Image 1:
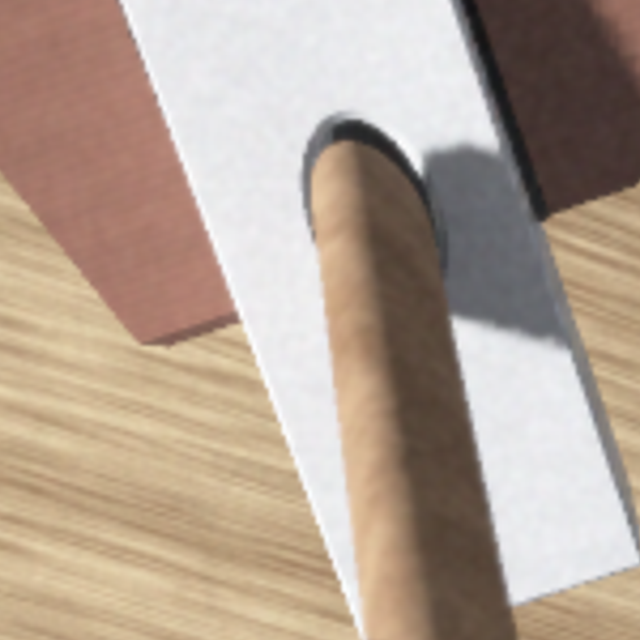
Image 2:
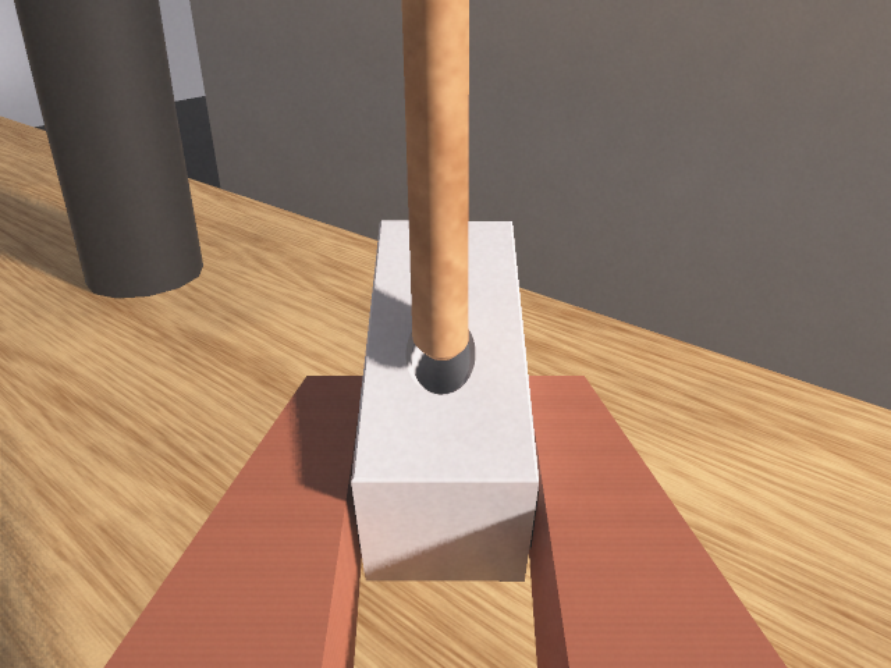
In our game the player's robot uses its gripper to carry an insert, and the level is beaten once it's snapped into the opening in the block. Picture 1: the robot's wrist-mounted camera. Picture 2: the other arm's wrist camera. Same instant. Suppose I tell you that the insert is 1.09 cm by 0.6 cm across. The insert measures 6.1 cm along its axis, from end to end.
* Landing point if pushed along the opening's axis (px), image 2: (440, 352)
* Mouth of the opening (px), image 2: (440, 351)
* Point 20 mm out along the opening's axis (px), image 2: (439, 196)
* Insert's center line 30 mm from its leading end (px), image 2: (435, 41)
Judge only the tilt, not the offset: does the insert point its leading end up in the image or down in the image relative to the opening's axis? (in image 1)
Up
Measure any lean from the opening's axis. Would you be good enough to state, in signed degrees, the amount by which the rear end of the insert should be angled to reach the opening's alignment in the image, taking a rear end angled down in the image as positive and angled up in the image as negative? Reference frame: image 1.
-18°
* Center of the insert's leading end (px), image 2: (440, 341)
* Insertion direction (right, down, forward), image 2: [0.00, 0.72, 0.69]
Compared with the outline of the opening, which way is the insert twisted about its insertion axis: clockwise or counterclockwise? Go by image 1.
It's twisted counterclockwise.
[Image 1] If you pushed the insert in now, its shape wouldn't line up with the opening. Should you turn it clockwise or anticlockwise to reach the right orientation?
Turn it clockwise.
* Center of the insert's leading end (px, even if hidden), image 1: (372, 219)
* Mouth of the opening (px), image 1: (375, 217)
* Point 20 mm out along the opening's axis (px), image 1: (353, 280)
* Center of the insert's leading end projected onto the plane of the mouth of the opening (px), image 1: (374, 214)
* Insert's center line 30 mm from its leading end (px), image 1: (423, 524)
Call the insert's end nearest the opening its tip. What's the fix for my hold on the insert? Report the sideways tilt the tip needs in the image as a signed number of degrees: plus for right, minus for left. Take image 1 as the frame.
7°
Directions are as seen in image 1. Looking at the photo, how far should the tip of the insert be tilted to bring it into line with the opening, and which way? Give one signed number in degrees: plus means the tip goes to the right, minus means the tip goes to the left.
7°
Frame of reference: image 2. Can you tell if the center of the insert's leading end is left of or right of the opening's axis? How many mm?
0.0 mm
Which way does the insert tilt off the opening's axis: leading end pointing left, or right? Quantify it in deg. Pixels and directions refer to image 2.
0 degrees
